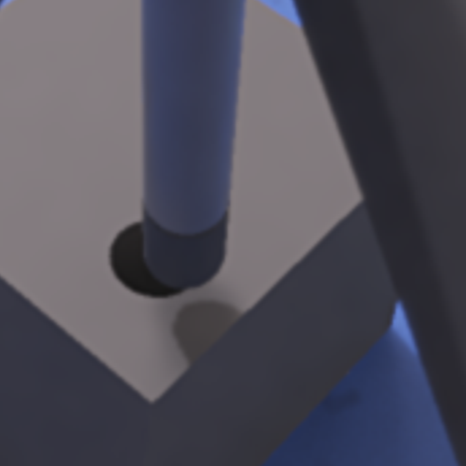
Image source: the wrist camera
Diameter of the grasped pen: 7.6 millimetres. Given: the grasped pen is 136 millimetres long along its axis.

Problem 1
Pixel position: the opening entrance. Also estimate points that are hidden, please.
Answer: (156, 257)
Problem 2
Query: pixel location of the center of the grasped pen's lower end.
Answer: (184, 252)
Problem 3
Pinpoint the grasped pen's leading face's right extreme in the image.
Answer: (214, 256)
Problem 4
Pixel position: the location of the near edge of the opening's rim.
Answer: (150, 297)
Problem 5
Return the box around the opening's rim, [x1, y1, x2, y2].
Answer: [109, 219, 203, 297]
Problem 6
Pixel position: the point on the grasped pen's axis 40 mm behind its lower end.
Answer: (191, 47)
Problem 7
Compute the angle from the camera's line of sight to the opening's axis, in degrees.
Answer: 38°
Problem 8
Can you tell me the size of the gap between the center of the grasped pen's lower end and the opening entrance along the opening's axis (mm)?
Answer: 3.6 mm
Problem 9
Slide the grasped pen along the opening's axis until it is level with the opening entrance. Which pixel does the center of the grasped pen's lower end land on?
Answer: (180, 277)
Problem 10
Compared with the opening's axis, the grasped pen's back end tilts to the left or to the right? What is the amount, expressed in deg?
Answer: left, 2°
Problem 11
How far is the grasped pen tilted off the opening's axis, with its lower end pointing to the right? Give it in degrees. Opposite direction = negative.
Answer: 2
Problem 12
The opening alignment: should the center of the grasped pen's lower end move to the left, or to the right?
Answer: left
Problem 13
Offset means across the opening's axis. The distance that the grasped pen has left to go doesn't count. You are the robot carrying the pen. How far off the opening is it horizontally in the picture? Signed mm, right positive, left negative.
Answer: +2.6 mm
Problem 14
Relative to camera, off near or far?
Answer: Near
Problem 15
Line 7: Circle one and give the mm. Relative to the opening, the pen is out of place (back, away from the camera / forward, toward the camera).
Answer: Forward, toward the camera, 1.8 mm
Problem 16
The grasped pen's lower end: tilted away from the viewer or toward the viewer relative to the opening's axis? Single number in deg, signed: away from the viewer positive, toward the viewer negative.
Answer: 17
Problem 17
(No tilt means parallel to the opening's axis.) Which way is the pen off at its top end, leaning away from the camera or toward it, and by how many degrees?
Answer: Toward the camera, 17°
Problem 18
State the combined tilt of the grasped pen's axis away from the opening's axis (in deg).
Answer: 17°
